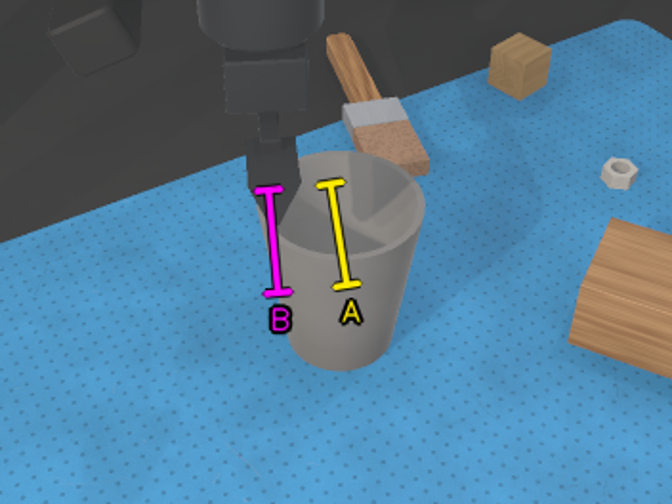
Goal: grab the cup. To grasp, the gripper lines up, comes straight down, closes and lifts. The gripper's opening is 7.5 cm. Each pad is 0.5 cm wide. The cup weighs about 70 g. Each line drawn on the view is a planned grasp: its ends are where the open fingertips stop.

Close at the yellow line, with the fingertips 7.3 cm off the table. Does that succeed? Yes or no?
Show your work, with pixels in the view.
Open fingertips: [330, 183] and [347, 285]
Way in: a finger hits the cup at [326, 154].
Answer: No
